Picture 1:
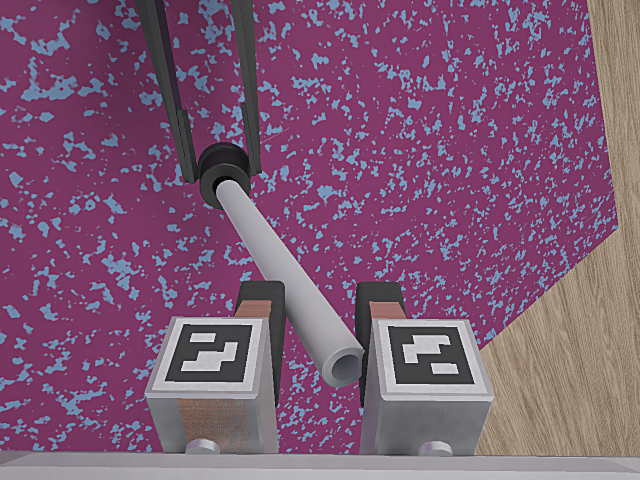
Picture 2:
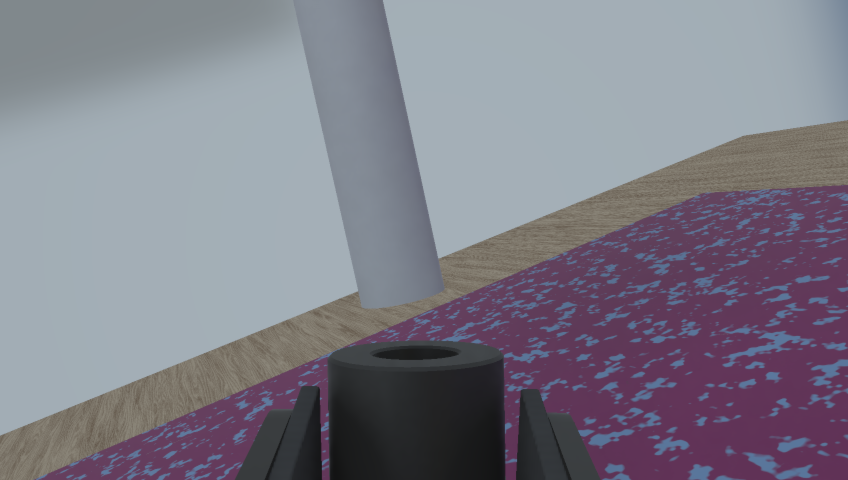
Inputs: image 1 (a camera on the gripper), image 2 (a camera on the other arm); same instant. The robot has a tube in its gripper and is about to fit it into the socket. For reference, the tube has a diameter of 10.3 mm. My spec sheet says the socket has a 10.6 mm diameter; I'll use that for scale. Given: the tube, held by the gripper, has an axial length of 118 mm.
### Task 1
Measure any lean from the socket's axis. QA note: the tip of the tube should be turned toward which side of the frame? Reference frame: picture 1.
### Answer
Right

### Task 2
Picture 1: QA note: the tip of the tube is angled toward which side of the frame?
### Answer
Left

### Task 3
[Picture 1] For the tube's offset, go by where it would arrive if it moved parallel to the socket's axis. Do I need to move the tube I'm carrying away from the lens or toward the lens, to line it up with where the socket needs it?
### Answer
I need to move it away from the lens.

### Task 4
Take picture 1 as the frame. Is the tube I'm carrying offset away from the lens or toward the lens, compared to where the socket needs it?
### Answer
It's offset toward the lens.

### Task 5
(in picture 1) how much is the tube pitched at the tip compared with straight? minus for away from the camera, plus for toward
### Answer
-6°

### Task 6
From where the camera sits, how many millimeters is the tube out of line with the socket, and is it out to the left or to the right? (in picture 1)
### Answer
1 mm, to the right

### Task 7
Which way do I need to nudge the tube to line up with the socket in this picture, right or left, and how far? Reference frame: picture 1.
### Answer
Left, 1 mm

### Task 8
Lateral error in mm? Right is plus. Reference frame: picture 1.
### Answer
1 mm
